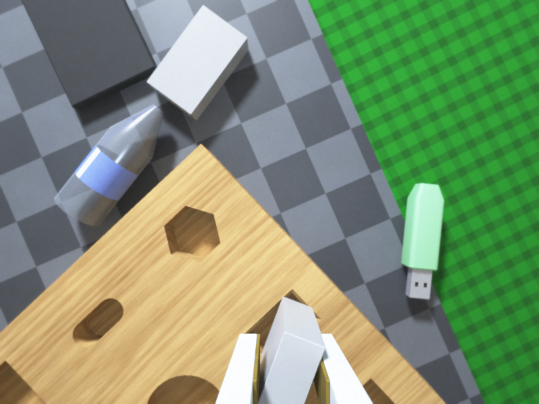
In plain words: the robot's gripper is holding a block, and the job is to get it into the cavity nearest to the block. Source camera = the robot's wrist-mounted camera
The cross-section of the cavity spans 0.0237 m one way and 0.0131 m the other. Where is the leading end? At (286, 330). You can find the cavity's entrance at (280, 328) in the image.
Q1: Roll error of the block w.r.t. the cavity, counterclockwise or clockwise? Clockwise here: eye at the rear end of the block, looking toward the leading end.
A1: counterclockwise

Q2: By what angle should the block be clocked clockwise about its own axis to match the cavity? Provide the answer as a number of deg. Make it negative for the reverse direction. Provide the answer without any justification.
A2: +26

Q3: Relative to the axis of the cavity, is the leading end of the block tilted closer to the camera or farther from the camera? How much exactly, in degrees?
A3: farther, 2 degrees

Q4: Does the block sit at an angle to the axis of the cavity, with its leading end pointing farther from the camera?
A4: yes

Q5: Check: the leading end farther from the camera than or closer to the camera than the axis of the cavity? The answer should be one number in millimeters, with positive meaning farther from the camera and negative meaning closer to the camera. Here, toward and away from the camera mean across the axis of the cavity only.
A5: 0

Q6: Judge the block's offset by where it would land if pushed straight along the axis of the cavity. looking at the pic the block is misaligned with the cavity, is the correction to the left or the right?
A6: to the left

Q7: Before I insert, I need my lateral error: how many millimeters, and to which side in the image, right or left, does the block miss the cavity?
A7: 2 mm, right

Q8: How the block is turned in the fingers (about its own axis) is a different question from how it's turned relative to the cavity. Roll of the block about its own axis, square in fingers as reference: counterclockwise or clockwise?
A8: clockwise
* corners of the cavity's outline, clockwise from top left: (245, 337), (292, 293), (316, 319), (269, 363)
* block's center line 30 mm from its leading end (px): (289, 366)
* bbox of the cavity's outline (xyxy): [245, 293, 316, 363]
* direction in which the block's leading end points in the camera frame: [0.03, 0.03, 1.00]
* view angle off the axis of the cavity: 19 degrees
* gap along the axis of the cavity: 3 mm
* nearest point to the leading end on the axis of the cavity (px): (281, 331)
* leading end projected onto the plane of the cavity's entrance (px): (286, 327)
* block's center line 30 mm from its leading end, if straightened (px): (292, 369)
